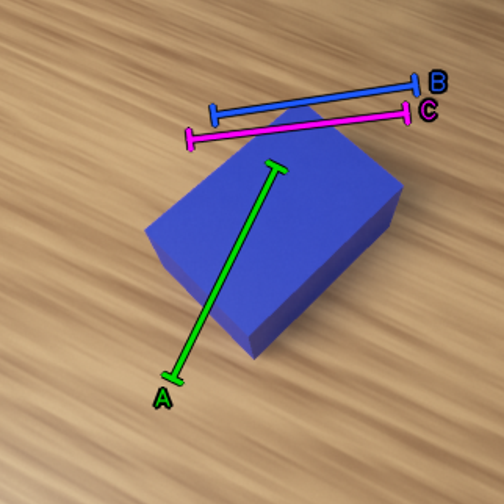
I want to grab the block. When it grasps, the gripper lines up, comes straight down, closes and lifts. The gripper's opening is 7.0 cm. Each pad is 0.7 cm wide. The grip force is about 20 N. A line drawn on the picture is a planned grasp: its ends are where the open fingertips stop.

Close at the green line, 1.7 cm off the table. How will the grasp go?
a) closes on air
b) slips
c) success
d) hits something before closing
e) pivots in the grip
d
